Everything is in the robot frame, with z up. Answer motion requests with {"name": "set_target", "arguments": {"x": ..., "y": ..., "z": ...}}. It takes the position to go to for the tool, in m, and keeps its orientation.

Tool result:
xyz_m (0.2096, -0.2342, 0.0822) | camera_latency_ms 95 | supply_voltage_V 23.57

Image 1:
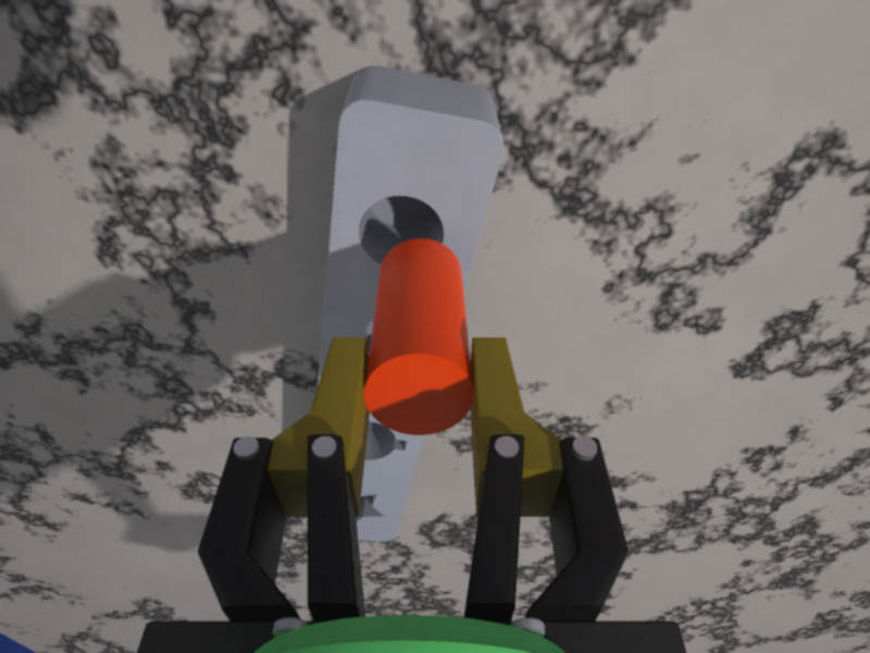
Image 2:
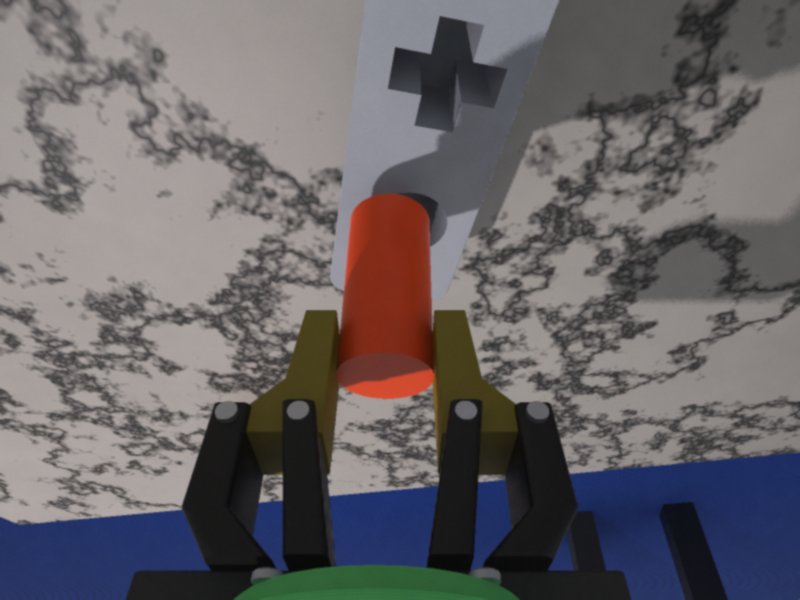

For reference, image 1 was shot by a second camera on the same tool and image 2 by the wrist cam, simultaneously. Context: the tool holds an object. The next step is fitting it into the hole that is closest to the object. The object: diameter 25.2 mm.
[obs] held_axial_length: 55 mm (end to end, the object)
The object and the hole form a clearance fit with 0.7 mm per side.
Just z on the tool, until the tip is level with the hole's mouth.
{"name": "set_target", "arguments": {"x": 0.2096, "y": -0.2342, "z": 0.0724}}
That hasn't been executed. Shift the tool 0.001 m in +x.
{"name": "set_target", "arguments": {"x": 0.2106, "y": -0.2342, "z": 0.0822}}
